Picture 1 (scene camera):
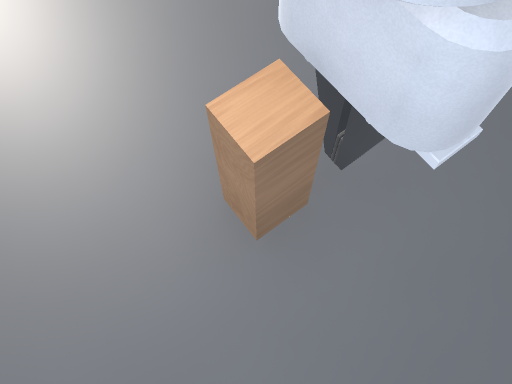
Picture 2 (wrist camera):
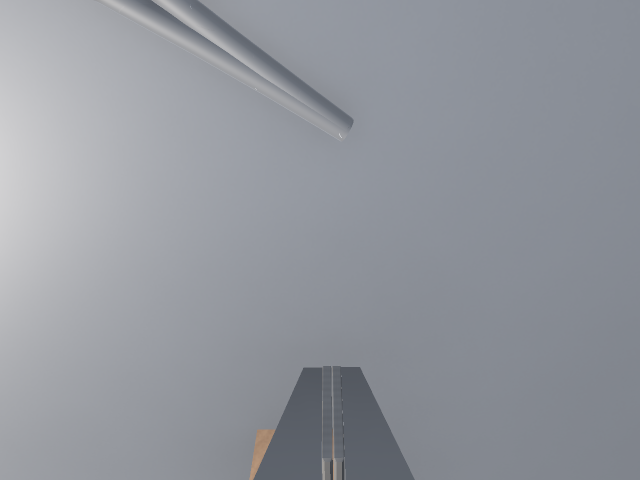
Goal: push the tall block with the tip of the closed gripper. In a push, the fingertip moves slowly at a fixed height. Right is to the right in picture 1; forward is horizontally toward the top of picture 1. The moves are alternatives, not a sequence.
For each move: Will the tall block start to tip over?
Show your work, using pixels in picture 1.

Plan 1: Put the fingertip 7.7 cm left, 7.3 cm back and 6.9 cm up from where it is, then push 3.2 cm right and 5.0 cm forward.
Center of mass: [266, 163]
Path: [154, 258] to [254, 123]
The push is 8.1 cm up, and the edge of the base is 1.8 cm past the center of mass.
Tipping takes table friction over about 0.2, and most tables have more.
Answer: Yes

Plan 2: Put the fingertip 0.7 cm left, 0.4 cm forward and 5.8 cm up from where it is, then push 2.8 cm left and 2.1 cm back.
Center of mass: [266, 163]
Path: [347, 80] to [279, 125]
The push is 7.0 cm up, and the edge of the base is 1.7 cm past the center of mass.
Tipping takes table friction over about 0.2, and most tables have more.
Answer: Yes
